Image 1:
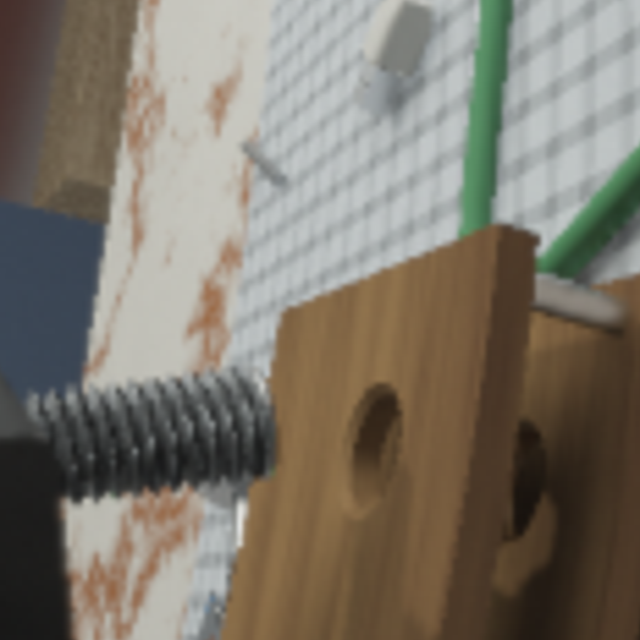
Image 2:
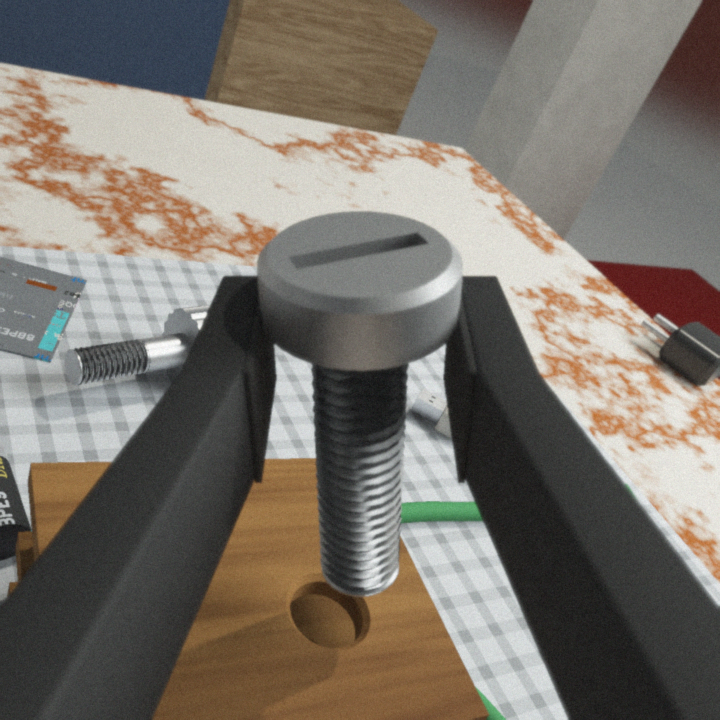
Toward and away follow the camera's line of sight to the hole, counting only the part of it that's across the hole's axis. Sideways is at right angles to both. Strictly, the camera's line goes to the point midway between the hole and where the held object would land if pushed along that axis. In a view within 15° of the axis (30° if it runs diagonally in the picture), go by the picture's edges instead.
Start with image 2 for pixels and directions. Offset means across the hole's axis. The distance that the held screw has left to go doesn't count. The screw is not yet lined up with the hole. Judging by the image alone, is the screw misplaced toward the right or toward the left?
Toward the right

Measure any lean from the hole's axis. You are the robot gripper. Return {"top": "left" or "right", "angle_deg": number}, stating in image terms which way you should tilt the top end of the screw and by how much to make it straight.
{"top": "right", "angle_deg": 19}

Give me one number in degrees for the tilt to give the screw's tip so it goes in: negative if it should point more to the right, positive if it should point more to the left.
+19°

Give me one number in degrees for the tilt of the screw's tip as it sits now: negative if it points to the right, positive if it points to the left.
-19°

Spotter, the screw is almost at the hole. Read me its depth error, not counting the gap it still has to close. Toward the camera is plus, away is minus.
+1 mm

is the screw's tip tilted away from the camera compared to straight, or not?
yes
